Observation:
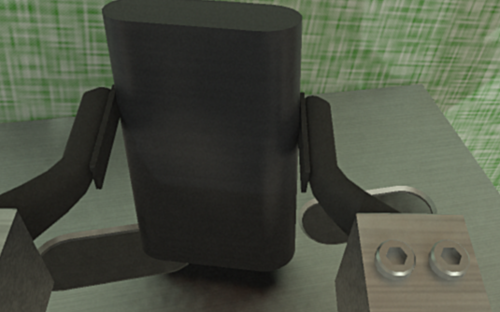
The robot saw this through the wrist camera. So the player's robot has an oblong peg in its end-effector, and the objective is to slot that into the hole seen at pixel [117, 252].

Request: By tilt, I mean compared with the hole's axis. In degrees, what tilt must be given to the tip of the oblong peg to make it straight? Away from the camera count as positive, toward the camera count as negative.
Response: +9°
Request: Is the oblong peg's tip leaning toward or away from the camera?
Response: It's leaning toward the camera.
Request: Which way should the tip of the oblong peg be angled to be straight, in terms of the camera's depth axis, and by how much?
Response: Away from the camera, 9°
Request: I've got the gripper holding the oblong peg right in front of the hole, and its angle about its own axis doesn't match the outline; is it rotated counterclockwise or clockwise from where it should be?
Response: It's rotated 22° clockwise from where it should be.
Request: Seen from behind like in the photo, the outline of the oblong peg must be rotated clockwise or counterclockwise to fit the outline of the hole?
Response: counterclockwise
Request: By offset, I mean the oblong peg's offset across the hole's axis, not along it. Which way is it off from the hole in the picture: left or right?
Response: Right
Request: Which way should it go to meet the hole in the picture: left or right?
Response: Left
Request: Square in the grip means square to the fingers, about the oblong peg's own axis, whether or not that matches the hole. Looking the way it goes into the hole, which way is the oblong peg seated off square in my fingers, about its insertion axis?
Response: Clockwise
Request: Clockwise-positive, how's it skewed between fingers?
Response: +11°
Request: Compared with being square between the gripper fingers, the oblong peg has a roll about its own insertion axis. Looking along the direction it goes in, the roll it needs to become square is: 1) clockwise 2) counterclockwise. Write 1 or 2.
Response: 2
